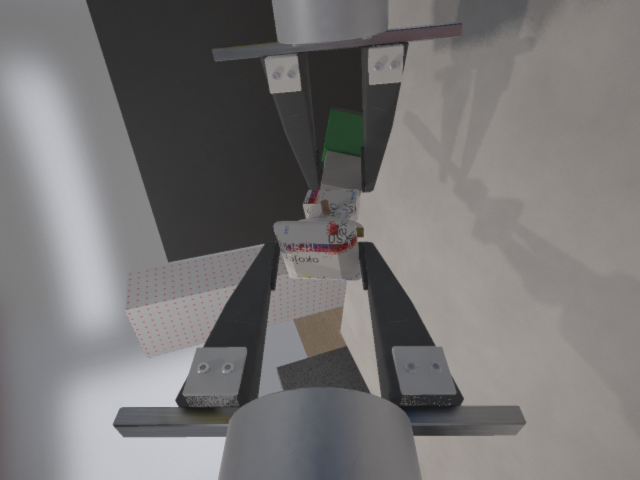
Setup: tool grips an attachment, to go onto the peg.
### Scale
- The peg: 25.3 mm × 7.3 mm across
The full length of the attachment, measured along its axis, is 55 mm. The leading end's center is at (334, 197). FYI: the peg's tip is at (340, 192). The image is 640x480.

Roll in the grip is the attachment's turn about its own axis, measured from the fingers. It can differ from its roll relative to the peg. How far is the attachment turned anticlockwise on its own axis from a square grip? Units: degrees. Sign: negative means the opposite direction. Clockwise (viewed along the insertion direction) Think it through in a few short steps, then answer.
Across its leading end, its midline runs from (309, 198) to (359, 197)
Square in the fingers, that would run from (309, 195) to (359, 200)
So it's rolled about 9° anticlockwise
So: 9
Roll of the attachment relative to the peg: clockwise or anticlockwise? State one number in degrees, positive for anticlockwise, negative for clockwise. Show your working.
Across its leading end, its midline runs from (309, 198) to (359, 197)
Matched to the peg, that would run from (309, 191) to (358, 204)
So it's rolled about 20° anticlockwise
So: 20
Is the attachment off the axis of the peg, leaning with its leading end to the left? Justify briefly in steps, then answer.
Leading end at (334, 197)
50 mm back along its center line: (318, 256)
If it were straight, that would be at (327, 259)
The difference has a component of 9.6 px to the left
At about 1.98 px/mm, that's 9.6 / 1.98 = 4.8 mm
Its rear end leans asin(4.8 / 50) = 6° that way, so its leading end points to the right
So: No
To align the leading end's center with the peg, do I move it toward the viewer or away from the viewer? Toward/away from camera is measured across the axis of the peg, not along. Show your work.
Leading end at (334, 197), peg at (340, 192)
Gap along the axis ≈ 8.5 mm
Pushed straight on, it lands at (335, 189)
Its miss has a component of 2.2 px toward the viewer
Scale that way ≈ 1.28 px/mm
Offset = 2.2 / 1.28 = 1.7 mm
So: Away
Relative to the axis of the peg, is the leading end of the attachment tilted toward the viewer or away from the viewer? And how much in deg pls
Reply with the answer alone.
Away, 2 deg
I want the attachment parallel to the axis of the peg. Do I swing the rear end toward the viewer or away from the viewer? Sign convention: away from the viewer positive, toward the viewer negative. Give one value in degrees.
2
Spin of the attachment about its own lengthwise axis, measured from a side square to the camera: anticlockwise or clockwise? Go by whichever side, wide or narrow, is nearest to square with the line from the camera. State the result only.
Anticlockwise
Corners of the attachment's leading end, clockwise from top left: (307, 189), (358, 188), (360, 206), (311, 206)
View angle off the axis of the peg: 38 deg
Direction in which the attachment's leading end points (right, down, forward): [0.19, -0.68, 0.71]
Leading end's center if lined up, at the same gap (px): (339, 200)
